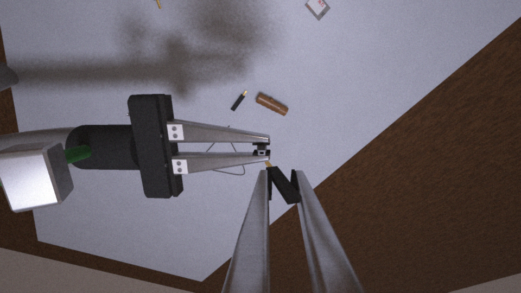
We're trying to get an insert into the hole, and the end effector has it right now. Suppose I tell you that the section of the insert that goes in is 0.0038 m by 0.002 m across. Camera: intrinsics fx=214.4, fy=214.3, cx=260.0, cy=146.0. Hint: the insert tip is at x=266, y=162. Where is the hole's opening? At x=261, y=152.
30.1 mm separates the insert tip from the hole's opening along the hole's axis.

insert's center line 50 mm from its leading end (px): x=289, y=193
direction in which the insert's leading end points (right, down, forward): [-0.28, -0.36, 0.89]
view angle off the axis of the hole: 17°
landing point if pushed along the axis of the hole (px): x=266, y=152
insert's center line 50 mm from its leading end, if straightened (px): x=268, y=188

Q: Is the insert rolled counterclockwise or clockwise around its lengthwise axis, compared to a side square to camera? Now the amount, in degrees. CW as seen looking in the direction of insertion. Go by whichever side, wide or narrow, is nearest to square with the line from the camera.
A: Unclear from this view: somewhere between 53° clockwise and 12° counterclockwise. I'd look again from closer, or from another side.

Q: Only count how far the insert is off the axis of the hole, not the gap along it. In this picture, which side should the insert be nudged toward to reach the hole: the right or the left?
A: It should be nudged toward the left.

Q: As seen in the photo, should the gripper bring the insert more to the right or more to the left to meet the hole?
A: It should bring it more to the left.

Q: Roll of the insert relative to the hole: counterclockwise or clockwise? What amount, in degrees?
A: Hard to tell from this view: probably between 13° clockwise and 52° counterclockwise. A closer look or another angle would help.

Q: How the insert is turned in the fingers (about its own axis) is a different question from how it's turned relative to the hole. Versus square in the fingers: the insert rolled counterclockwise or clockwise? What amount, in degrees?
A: Hard to tell from this view: probably between 26° clockwise and 39° counterclockwise. I'd look again from closer, or from another side.

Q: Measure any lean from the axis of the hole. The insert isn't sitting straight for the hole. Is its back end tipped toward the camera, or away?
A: Away

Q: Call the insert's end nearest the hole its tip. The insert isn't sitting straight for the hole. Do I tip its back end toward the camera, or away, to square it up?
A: Toward
